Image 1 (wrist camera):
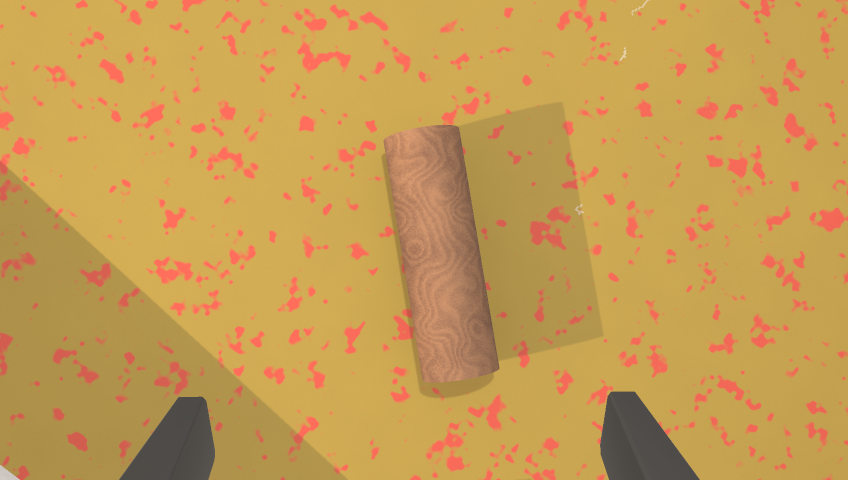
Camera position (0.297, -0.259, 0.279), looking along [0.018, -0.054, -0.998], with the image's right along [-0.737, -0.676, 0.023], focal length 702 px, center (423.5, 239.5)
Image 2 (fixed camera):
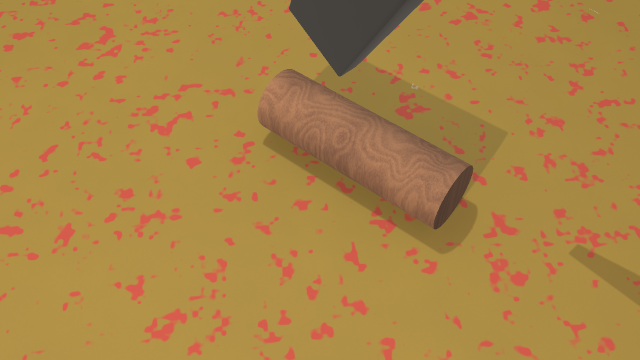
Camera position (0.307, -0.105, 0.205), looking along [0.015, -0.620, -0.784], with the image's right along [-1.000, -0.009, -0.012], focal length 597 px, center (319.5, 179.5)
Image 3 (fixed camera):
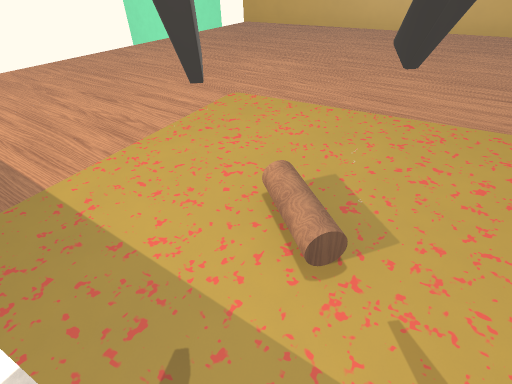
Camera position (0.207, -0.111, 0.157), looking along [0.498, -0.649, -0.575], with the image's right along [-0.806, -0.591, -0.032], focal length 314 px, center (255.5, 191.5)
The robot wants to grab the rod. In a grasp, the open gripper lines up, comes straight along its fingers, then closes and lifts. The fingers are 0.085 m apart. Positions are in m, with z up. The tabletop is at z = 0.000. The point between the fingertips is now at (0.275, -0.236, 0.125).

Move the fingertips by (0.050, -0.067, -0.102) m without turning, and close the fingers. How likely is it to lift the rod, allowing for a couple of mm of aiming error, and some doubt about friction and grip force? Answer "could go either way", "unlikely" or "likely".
could go either way
